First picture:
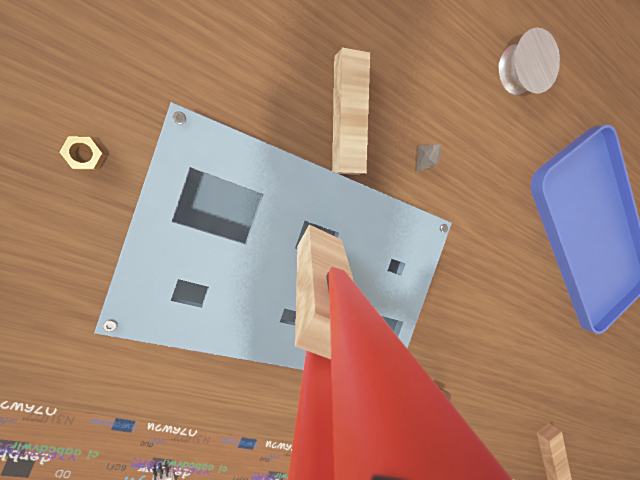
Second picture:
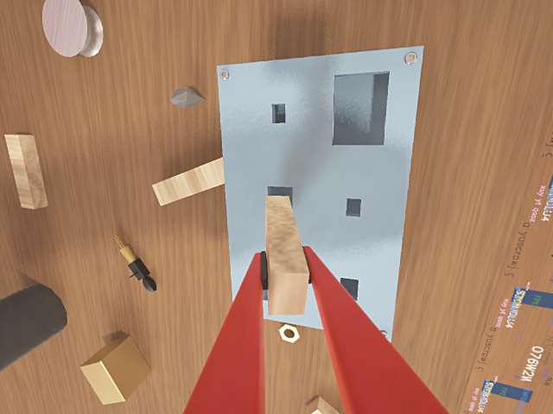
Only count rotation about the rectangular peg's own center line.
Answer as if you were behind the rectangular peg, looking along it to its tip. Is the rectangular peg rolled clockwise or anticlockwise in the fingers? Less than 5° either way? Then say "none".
clockwise

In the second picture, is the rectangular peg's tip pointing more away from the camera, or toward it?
away

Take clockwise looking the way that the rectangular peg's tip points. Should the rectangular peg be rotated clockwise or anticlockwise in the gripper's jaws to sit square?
anticlockwise

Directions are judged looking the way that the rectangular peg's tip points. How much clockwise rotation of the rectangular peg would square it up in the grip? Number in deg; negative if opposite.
-9

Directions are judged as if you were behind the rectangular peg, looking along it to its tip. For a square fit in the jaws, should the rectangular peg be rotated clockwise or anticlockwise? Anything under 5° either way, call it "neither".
anticlockwise

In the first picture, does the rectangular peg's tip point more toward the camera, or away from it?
away
